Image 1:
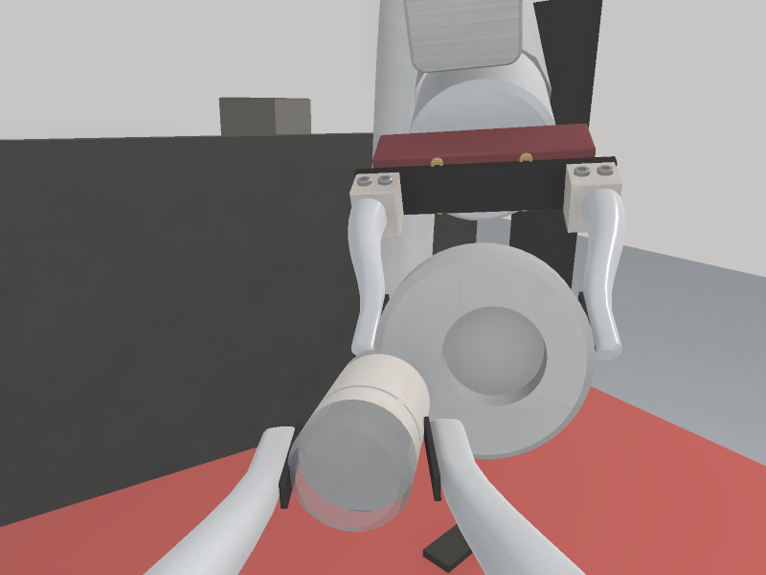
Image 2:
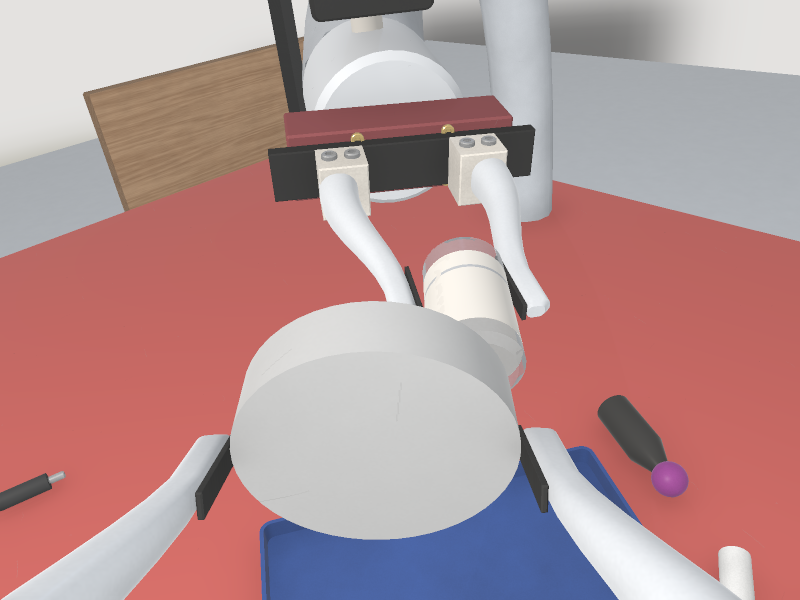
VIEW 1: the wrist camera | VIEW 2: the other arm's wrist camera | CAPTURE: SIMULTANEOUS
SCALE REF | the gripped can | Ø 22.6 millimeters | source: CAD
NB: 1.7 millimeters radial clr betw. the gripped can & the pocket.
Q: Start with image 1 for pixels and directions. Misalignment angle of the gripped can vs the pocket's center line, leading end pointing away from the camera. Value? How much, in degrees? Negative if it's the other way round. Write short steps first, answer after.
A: If it were straight, the gripped can would be seen about 23° from end-on
It's seen about 23° from end-on
Its rear end leans 23 - 23 = 0°
Answer: 0
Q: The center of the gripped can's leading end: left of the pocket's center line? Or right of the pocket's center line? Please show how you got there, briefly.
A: Leading end at x=385, y=391, pocket at x=493, y=357
Gap along the axis ≈ 11.0 mm
Pushed straight in, it lands at x=392, y=375
Its miss has a component of 95.1 px left
Scale that way ≈ 3.95 px/mm
Offset = 95.1 / 3.95 = 24.1 mm
Answer: left
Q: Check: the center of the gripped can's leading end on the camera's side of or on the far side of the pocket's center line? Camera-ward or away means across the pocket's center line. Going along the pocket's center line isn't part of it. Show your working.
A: Image 1: leading end at x=385, y=391, pocket at x=493, y=357
Image 2: leading end at x=478, y=373, pocket at x=363, y=394
Let g be the gap along the axis, d the offset away from image 1's camera, and s the offset to the right in image 1
s ≈ -24.1 mm
In image 1 it looks 7.6 mm out along the axis: 0.3 g + 0.92 d + 0.24 s = 7.6
In image 2 it looks 6.0 mm out along the axis: 0.72 g - 0.66 d - 0.22 s = 6.0
Solving: g = 11.0 mm, d = 11.0 mm
Answer: far side
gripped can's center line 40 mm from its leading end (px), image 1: x=350, y=471
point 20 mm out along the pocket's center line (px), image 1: x=494, y=384
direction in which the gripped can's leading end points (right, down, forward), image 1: [0.16, -0.19, 0.97]
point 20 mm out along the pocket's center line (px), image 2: x=366, y=333
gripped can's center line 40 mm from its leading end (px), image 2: x=463, y=272
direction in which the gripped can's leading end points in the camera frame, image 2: [0.01, 0.61, -0.79]
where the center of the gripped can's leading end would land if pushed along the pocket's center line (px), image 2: x=484, y=409
